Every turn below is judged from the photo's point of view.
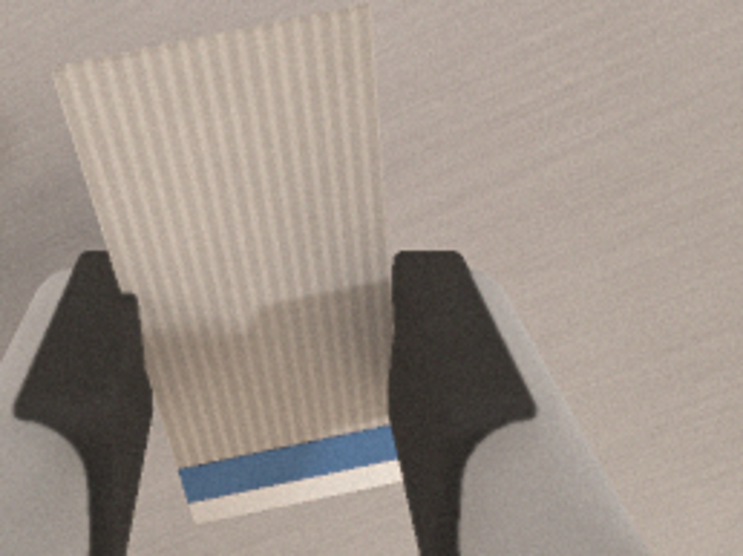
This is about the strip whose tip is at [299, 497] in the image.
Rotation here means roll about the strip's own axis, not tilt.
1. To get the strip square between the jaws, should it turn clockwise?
Yes
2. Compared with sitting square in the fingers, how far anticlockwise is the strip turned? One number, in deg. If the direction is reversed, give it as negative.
9
